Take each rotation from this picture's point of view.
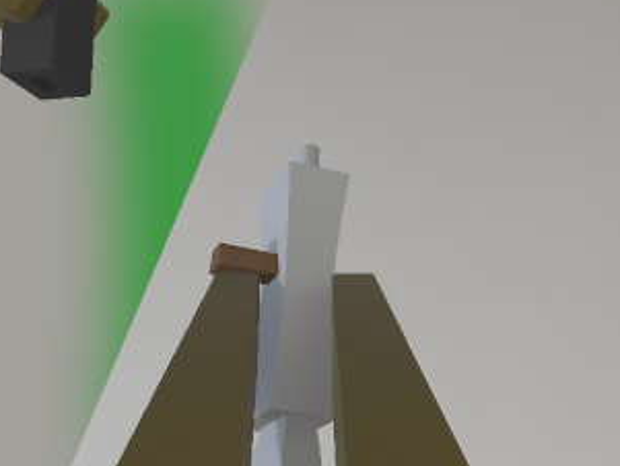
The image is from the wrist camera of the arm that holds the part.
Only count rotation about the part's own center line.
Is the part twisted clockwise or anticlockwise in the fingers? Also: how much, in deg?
Clockwise, 20°

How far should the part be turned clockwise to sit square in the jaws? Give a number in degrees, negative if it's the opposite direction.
-20
